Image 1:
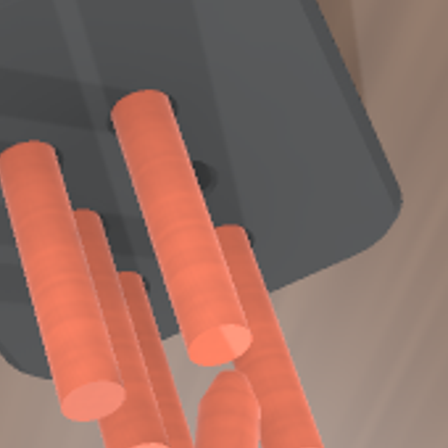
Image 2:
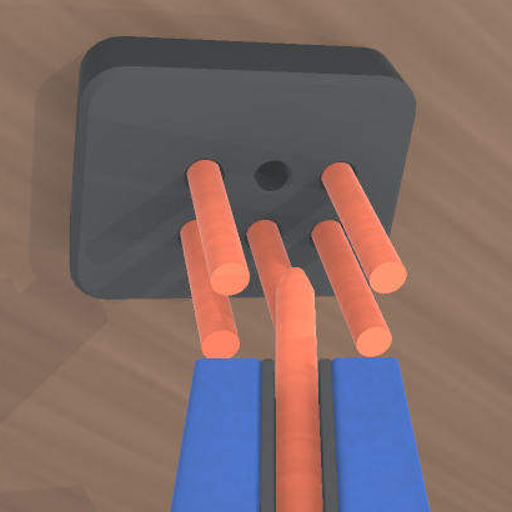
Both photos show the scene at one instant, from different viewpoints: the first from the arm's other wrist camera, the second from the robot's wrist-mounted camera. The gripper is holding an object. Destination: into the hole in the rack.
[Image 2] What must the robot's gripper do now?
Tilt the object's tail end 15 deg right and 12 deg closer to the camera, pivoting on its tip. Shift the object 1.5 mm right and 0.6 mm closer to the camera. Then slide it straight in.
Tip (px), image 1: x=231, y=379
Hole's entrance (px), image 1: x=184, y=184
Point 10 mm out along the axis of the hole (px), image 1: x=220, y=288
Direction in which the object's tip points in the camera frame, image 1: [0.01, -0.71, 0.70]
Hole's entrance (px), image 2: x=272, y=177
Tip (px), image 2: x=294, y=273
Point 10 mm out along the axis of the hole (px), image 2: x=289, y=222
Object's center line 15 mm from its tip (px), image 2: x=297, y=400
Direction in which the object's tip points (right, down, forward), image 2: [0.02, -0.63, 0.78]
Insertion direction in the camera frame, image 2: [-0.18, -0.39, 0.90]
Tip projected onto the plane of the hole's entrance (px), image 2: x=263, y=185
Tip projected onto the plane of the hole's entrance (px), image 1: x=165, y=182
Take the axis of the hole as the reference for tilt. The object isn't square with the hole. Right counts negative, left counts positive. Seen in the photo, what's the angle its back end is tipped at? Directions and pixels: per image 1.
18°
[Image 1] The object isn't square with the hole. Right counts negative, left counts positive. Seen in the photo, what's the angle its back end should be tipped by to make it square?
-18°
